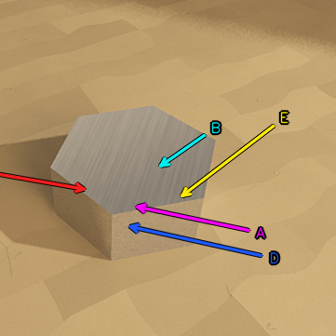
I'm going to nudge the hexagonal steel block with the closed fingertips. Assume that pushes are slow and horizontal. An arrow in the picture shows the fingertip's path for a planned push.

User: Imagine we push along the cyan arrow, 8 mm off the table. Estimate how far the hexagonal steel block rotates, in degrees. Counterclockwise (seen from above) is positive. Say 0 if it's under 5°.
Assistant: 0

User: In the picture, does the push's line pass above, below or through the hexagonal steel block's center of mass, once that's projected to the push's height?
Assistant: Through it

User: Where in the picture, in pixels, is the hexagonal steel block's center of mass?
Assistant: [133, 177]

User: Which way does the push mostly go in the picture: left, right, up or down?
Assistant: left
